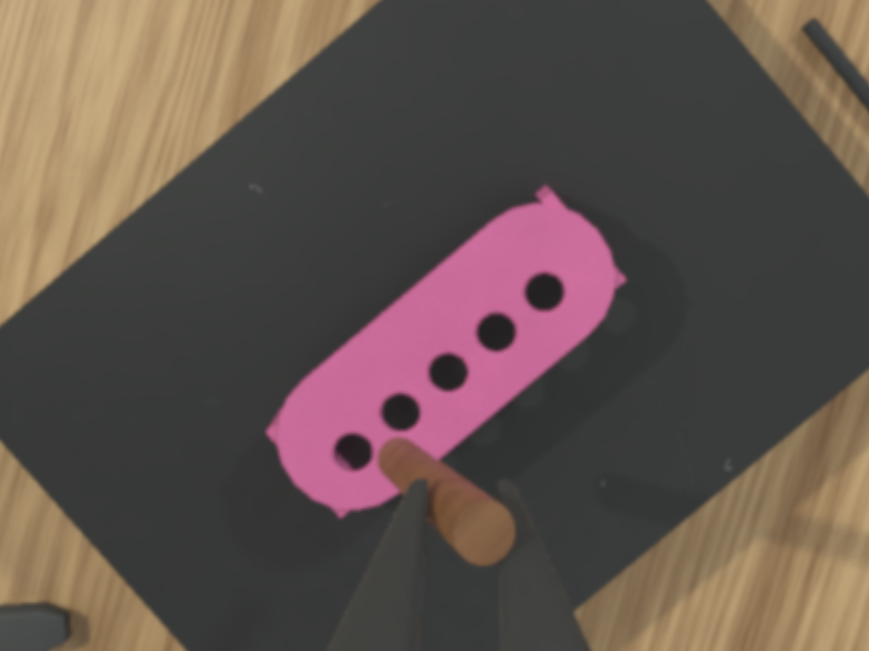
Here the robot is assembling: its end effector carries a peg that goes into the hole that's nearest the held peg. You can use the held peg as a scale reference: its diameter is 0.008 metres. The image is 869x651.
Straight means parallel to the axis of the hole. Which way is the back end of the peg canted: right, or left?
It's canted right.
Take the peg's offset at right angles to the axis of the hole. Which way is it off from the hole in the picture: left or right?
Right
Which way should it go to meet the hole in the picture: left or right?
Left
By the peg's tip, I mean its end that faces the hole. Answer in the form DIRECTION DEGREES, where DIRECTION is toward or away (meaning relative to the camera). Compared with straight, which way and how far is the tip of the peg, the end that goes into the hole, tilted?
away 12
